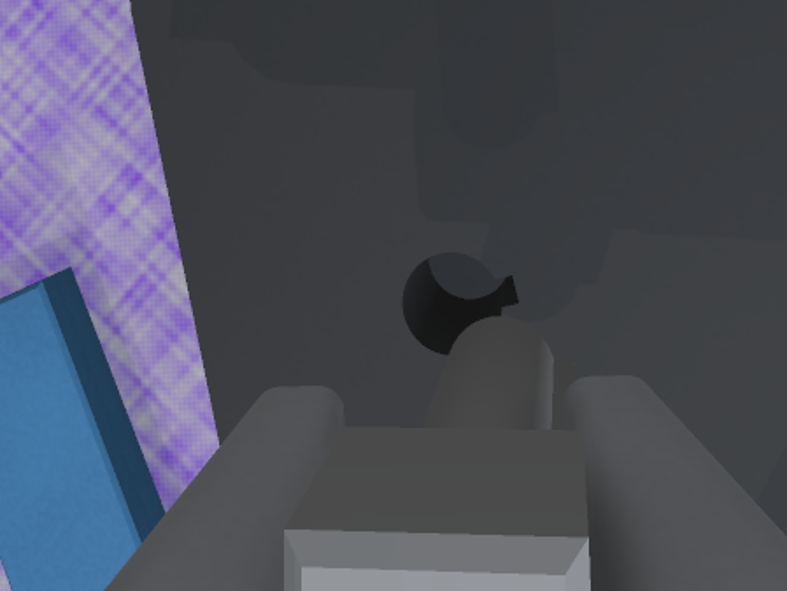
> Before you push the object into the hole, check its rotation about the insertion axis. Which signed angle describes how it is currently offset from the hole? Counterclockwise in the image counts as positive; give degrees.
-12°
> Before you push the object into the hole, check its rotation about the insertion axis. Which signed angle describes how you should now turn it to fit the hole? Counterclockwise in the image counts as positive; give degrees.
+12°
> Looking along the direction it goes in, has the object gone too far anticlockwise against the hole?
No
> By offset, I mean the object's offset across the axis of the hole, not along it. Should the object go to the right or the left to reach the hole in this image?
The left
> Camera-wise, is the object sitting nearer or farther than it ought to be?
farther
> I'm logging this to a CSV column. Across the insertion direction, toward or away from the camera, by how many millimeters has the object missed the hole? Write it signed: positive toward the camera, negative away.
-1.6
